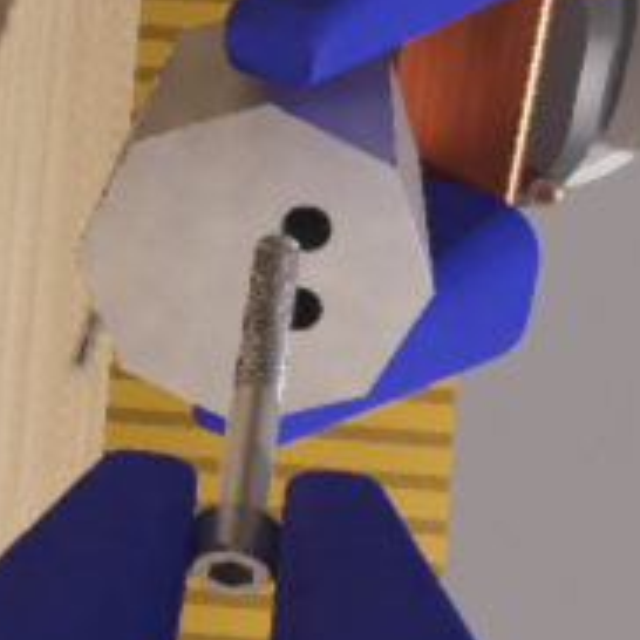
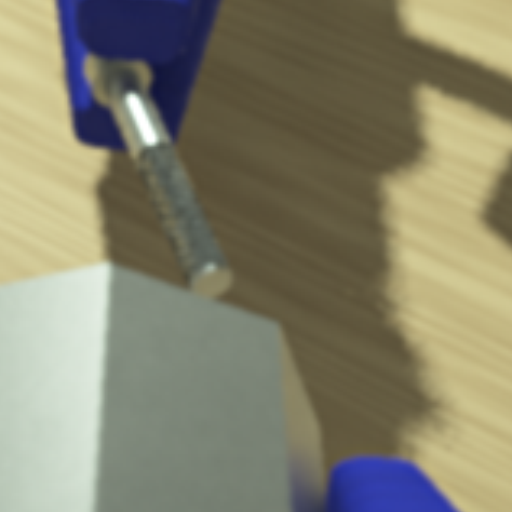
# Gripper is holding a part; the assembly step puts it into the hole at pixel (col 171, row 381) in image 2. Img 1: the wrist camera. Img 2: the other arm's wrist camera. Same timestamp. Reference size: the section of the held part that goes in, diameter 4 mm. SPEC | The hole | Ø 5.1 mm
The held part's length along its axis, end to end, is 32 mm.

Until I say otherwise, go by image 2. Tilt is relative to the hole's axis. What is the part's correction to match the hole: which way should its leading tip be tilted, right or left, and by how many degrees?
Left, 18 degrees
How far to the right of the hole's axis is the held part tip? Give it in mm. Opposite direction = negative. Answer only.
+3.3
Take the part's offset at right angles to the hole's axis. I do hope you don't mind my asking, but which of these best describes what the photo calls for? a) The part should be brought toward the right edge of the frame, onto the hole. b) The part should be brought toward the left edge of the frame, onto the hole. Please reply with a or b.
b
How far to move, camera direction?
2.7 mm toward the camera.
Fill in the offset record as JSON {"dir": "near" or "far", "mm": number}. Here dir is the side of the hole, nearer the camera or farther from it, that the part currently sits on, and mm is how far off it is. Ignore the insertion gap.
{"dir": "far", "mm": 2.7}
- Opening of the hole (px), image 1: [306, 228]
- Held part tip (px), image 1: [277, 249]
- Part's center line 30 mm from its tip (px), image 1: [234, 546]
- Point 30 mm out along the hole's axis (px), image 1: [292, 396]
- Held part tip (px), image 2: [212, 284]
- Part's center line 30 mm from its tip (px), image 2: [117, 74]
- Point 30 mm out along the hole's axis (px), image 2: [175, 125]
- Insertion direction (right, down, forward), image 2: [-0.03, 0.71, -0.71]
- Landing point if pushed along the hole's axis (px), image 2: [214, 402]
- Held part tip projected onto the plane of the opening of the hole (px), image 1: [284, 192]
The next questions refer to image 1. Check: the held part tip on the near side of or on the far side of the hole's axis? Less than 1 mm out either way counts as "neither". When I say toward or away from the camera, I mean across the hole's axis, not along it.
Near side
